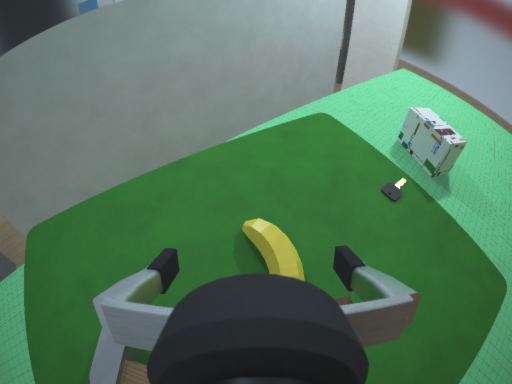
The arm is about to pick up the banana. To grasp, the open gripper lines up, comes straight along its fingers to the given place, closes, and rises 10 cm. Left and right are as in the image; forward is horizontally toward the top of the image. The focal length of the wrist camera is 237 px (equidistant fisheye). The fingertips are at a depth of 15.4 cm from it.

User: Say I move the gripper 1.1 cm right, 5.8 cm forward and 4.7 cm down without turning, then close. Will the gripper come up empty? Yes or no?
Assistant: Yes

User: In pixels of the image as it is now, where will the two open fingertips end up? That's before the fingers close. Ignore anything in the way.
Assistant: (212, 227) and (321, 225)

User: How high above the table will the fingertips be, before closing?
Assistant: 2.8 cm
